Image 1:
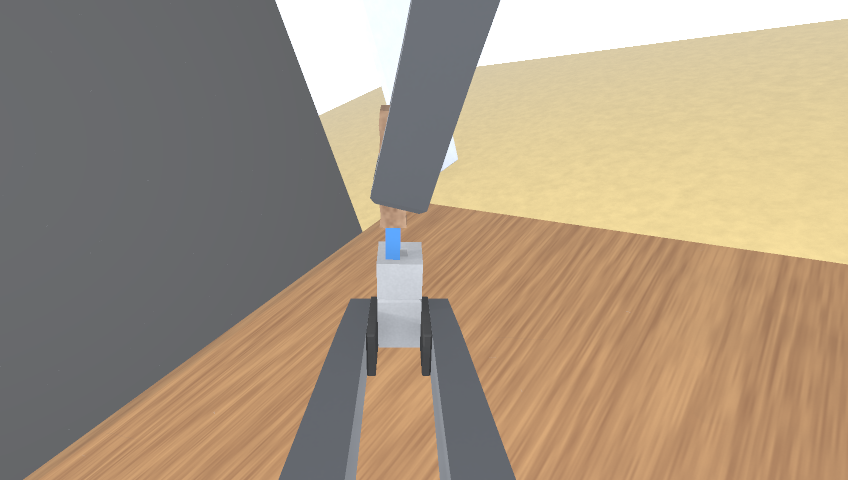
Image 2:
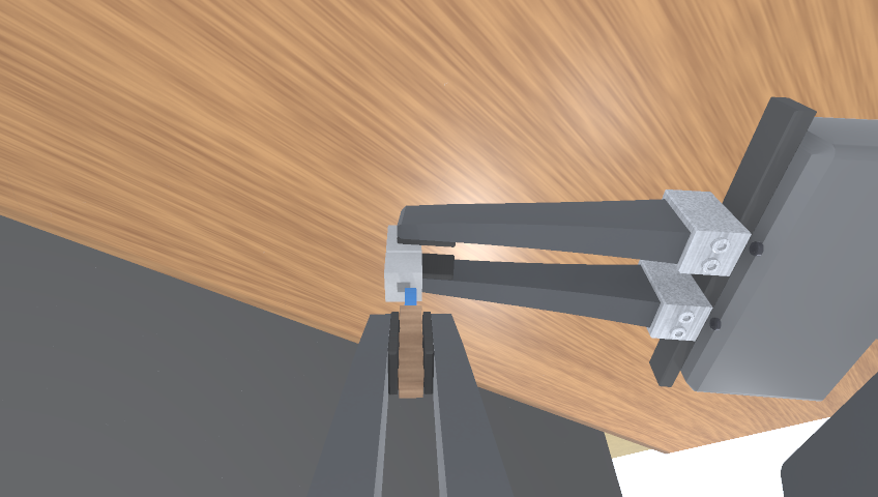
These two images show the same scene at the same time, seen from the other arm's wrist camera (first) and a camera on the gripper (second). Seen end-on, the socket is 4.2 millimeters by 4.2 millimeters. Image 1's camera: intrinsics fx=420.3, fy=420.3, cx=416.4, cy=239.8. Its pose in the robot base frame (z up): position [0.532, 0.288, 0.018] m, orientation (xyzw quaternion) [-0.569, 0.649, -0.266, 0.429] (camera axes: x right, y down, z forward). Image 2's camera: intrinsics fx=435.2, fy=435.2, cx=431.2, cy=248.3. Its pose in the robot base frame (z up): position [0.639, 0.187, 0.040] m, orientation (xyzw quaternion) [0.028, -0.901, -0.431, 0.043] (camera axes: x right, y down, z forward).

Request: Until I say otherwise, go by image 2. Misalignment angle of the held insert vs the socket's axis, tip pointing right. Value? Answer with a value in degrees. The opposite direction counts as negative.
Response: 0

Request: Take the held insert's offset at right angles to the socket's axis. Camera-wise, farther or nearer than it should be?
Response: Farther

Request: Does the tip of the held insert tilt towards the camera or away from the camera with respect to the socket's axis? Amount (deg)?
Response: 0°
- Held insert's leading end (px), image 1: [393, 256]
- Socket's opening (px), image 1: [399, 252]
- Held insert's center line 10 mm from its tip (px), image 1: [393, 224]
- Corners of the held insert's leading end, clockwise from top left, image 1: [386, 252], [400, 252], [400, 260], [385, 259]
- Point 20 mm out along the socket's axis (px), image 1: [400, 186]
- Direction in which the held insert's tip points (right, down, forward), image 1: [-0.04, 0.88, 0.48]
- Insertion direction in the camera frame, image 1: [-0.03, 0.88, 0.48]
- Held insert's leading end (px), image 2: [410, 292]
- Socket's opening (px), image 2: [403, 287]
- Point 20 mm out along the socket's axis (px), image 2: [402, 330]
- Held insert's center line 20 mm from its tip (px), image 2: [410, 334]
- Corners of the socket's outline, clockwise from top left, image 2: [397, 282], [409, 282], [409, 292], [397, 292]
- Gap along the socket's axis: 0.2 mm
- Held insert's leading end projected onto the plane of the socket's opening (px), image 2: [410, 291]
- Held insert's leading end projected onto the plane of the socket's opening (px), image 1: [393, 256]

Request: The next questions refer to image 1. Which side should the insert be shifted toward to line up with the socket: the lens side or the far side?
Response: the far side

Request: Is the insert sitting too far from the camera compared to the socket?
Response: No
